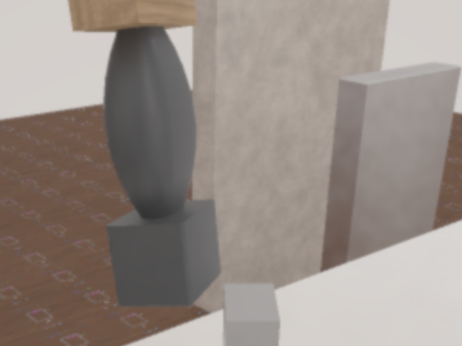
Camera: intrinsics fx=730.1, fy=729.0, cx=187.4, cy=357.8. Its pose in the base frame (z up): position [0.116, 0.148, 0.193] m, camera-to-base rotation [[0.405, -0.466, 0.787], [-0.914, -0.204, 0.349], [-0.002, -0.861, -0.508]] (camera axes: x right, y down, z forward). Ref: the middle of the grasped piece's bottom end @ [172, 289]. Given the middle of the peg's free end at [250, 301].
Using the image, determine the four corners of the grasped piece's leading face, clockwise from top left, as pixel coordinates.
[116, 307], [155, 274], [222, 273], [191, 306]
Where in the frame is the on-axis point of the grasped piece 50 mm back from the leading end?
[141, 35]
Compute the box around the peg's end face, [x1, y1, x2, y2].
[224, 283, 280, 321]
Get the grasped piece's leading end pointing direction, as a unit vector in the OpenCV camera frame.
[0.11, 0.92, 0.37]
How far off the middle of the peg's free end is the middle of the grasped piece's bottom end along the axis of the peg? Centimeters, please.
0.2 cm
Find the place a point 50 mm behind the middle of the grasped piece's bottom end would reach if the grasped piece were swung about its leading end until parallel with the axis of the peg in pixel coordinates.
[168, 35]
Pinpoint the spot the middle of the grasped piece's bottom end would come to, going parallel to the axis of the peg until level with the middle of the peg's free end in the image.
[172, 299]
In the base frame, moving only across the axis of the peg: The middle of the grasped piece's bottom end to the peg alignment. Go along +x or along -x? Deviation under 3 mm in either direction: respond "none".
+x
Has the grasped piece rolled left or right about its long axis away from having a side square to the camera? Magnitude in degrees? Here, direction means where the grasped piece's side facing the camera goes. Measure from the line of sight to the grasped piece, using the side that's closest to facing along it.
Left, 21 degrees
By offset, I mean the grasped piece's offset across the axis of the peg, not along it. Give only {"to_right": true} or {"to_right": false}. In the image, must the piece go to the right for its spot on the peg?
{"to_right": true}
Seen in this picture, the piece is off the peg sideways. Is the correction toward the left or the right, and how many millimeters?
Toward the right, 17 mm
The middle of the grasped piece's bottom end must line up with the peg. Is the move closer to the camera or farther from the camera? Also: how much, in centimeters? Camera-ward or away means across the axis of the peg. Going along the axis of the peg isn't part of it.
0.0 cm
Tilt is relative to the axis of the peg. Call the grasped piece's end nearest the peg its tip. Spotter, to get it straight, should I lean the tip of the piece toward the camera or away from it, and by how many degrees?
Away from the camera, 8°
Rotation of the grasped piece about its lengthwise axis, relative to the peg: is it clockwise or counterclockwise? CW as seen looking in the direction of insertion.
Clockwise
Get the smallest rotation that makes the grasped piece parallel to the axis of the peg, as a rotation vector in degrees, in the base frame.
[9, -5, 0]
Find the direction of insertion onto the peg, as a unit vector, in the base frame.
[0.00, 0.00, -1.00]
